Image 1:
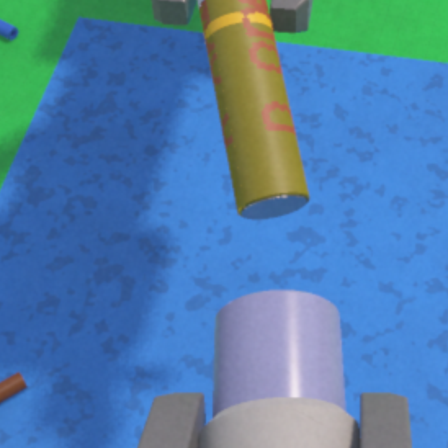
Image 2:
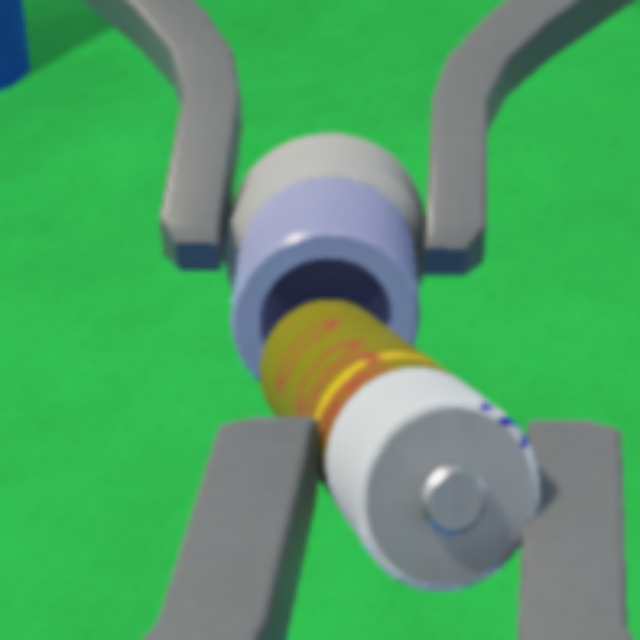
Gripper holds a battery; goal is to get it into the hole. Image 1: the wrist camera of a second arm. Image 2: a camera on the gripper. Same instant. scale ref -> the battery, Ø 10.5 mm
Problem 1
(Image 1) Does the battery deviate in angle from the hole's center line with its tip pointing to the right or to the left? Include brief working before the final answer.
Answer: Tip at (274, 208)
30 mm back along its center line: (237, 24)
If it were straight, that would be at (271, 51)
The difference has a component of 32.6 px to the left
At about 6.35 px/mm, that's 32.6 / 6.35 = 5.1 mm
Its tail end leans asin(5.1 / 30) = 10° that way, so its tip points to the right
=> right
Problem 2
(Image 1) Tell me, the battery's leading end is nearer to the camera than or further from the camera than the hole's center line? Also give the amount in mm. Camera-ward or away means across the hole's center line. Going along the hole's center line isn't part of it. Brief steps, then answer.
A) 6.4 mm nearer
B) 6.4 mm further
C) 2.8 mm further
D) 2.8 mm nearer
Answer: Image 1: tip at (274, 208), hole at (277, 317)
Image 2: tip at (325, 366), hole at (326, 319)
Let g be the gap along the axis, d the offset away from image 1's camera, and s the offset to the right in image 1
s ≈ -0.1 mm
In image 1 it looks 15.1 mm out along the axis: 0.9 g - 0.43 d = 15.1
In image 2 it looks 3.6 mm out along the axis: 0.4 g + 0.91 d + 0.04 s = 3.6
Solving: g = 15.4 mm, d = -2.8 mm
=> D
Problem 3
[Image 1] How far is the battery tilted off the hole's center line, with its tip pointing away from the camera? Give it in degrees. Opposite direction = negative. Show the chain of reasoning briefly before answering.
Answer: Tip at (274, 208)
30 mm back along its center line: (237, 24)
If it were straight, that would be at (271, 51)
The difference has a component of 34.3 px nearer to the camera
At about 4.36 px/mm, that's 34.3 / 4.36 = 7.9 mm
Its tail end leans asin(7.9 / 30) = 15° that way, so its tip points further from the camera
=> 15
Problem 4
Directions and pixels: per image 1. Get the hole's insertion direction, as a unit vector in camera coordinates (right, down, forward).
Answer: [0.07, 0.79, -0.61]
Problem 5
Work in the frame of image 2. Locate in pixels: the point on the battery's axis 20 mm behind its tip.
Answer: (371, 414)
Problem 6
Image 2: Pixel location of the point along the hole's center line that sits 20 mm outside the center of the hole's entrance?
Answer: (324, 427)
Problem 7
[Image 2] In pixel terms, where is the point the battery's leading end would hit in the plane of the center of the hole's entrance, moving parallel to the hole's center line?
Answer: (326, 289)
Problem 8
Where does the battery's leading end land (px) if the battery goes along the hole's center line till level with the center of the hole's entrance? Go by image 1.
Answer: (276, 307)
